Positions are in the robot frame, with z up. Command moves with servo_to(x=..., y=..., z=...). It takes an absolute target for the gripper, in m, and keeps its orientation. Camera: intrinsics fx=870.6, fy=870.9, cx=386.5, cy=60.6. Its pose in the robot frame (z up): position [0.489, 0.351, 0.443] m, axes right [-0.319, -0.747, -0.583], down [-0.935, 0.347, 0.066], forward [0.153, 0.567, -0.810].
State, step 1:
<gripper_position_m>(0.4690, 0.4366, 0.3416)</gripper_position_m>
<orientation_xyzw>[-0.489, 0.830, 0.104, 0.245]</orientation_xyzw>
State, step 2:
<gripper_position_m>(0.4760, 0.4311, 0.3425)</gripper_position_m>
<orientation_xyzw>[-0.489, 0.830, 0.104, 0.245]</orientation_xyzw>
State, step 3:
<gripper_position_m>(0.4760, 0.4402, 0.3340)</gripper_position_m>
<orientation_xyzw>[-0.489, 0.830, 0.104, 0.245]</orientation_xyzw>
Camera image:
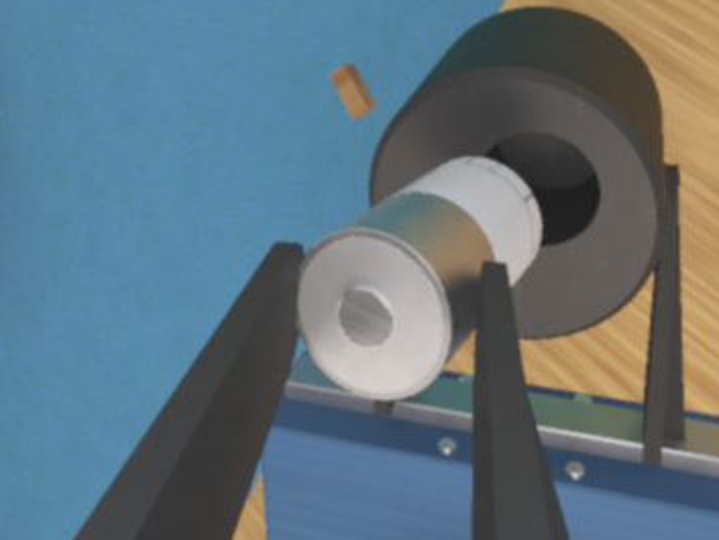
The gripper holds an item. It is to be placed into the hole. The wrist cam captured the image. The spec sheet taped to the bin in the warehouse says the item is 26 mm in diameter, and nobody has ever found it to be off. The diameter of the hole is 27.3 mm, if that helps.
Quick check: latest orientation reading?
[-0.489, 0.830, 0.104, 0.245]
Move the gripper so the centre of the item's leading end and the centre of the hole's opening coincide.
servo_to(x=0.4772, y=0.4385, z=0.3097)
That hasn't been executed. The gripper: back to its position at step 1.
servo_to(x=0.4690, y=0.4366, z=0.3416)
